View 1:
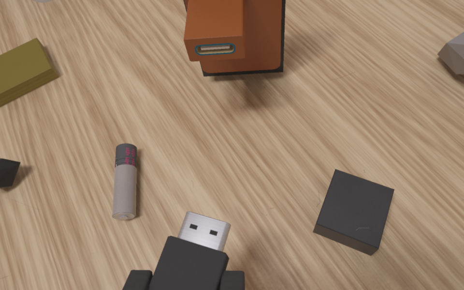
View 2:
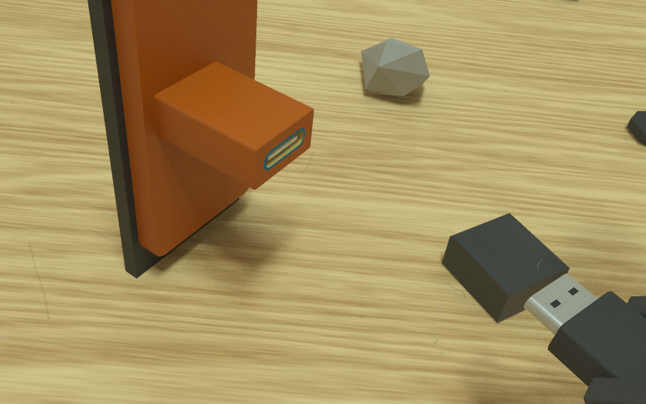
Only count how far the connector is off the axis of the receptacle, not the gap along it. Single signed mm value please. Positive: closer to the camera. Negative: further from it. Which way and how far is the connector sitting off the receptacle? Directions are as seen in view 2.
-2.6
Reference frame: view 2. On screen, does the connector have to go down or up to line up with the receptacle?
Up
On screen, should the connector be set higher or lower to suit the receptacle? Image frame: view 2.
higher
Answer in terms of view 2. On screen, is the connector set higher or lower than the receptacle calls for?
lower
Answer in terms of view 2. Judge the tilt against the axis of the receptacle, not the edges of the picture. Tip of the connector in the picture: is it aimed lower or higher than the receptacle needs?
higher
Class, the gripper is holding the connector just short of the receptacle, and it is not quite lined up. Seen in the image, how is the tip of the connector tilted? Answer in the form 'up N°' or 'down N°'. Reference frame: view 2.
up 13°
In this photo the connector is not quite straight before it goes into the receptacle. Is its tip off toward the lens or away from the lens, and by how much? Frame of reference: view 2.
Away from the lens, 10°
